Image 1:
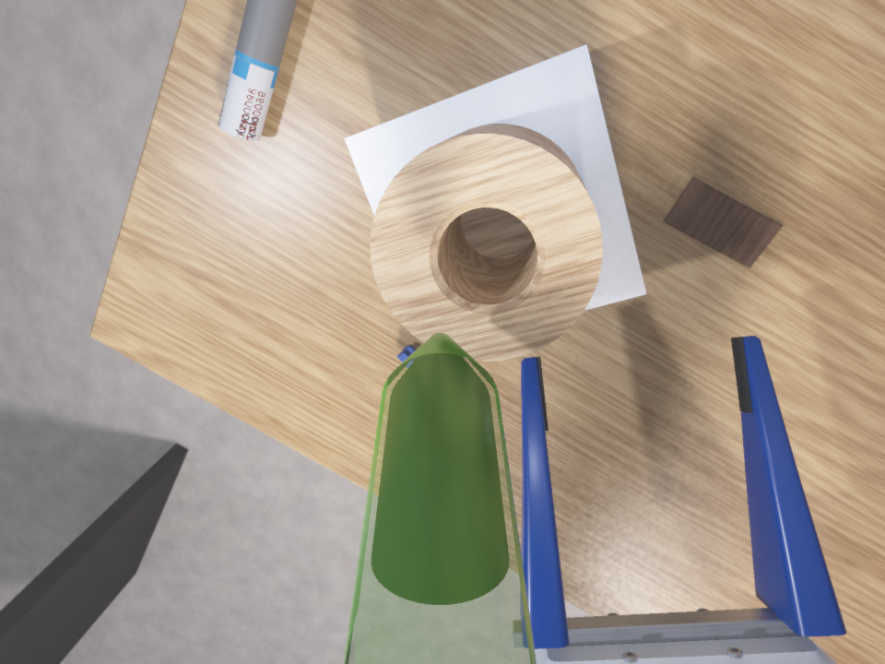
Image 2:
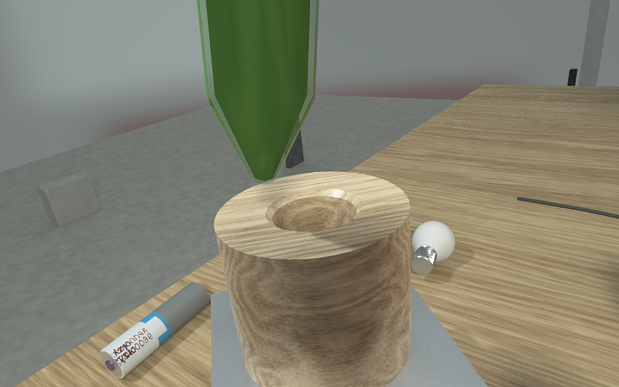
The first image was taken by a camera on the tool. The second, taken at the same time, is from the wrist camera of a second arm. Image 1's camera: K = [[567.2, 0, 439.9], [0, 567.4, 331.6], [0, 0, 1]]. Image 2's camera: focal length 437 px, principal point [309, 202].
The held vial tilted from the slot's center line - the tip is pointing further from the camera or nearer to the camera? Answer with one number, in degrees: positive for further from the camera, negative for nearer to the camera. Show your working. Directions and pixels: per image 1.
If it were straight, the held vial would be seen about 26° from end-on
It's seen about 33° from end-on
Its rear end leans 33 - 26 = 7° further from the camera, so its tip points nearer to the camera
Answer: -7
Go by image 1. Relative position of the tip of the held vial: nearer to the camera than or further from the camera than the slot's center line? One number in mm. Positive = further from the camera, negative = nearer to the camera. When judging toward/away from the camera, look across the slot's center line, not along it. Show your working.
Image 1: tip at [440, 343], slot at [486, 259]
Image 2: tip at [264, 177], slot at [313, 208]
Let g be the gap along the axis, d the offset away from image 1's camera, and s the offset to the right in image 1
s ≈ -3.6 mm
In image 1 it looks 24.2 mm out along the axis: 0.28 g + 0.96 d + 0.04 s = 24.2
In image 2 it looks 10.0 mm out along the axis: 0.9 g - 0.37 d - 0.21 s = 10.0
Solving: g = 18.5 mm, d = 20.0 mm
Answer: 20.0
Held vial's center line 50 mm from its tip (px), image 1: [440, 491]
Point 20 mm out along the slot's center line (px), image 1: [478, 281]
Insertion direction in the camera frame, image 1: [0.16, -0.38, 0.91]
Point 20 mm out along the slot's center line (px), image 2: [307, 150]
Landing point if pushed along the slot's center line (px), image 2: [273, 235]
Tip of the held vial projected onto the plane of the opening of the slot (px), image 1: [450, 318]
